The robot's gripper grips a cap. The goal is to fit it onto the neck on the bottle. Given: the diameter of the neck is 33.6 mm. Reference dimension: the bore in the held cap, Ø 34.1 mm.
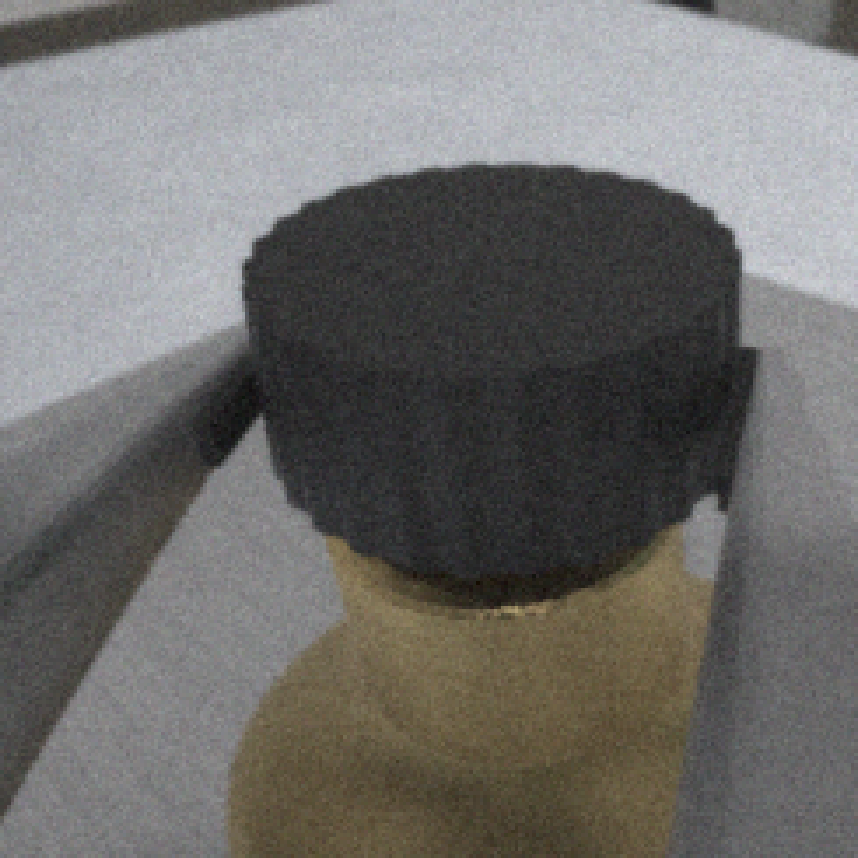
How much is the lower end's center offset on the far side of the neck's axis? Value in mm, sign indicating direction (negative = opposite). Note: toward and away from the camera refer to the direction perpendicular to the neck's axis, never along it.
-5.9

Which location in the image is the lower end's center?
(503, 427)

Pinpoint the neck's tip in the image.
(498, 491)

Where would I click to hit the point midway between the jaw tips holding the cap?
(506, 356)

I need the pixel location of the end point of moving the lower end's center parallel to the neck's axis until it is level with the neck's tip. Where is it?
(517, 529)

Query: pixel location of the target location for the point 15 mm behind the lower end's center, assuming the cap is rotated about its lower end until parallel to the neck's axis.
(483, 266)

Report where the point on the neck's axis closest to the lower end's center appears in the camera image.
(484, 392)
